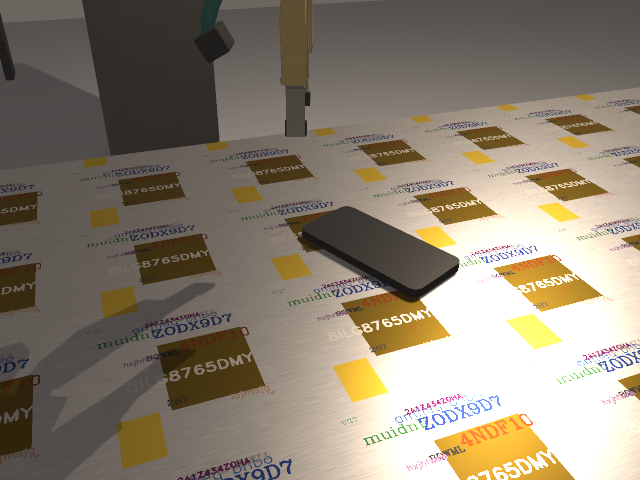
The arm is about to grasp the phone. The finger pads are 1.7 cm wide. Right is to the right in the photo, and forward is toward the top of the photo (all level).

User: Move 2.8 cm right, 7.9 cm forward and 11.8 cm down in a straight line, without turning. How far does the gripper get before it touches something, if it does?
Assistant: All the way
